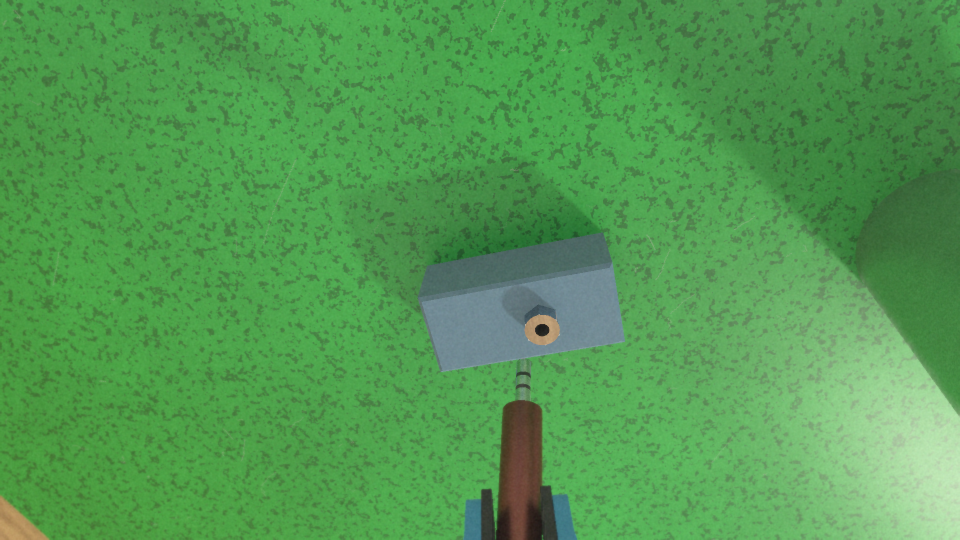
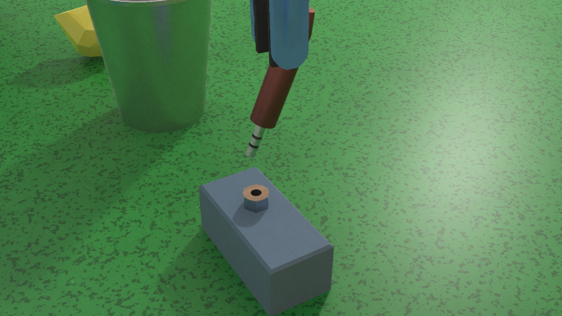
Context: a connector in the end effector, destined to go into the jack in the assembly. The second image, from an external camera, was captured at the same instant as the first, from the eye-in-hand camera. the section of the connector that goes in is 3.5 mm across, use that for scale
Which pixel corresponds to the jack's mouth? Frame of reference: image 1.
[542, 330]
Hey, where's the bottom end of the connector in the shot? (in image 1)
[523, 361]
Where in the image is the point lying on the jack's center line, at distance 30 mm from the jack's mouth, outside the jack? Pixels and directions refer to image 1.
[546, 396]
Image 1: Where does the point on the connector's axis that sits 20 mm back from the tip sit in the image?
[521, 434]
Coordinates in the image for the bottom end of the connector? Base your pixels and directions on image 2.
[249, 155]
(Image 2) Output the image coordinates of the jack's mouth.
[256, 192]
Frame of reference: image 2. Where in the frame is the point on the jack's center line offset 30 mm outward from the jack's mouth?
[255, 124]
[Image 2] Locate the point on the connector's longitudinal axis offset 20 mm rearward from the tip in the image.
[268, 105]
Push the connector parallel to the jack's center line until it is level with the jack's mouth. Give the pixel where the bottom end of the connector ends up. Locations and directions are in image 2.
[250, 203]
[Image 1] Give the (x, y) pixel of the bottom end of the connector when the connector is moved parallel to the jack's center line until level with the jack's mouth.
[523, 318]
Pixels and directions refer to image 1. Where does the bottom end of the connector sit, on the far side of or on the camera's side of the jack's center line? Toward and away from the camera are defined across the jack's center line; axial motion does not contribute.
camera's side
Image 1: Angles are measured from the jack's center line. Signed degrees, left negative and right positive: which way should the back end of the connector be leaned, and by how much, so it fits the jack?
+2°
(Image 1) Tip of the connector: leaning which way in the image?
Right
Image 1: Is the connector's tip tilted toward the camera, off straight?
Yes.
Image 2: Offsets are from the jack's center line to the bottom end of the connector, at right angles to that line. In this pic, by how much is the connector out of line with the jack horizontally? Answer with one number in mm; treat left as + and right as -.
+2.0 mm
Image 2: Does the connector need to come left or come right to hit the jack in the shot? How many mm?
Right, 2.0 mm
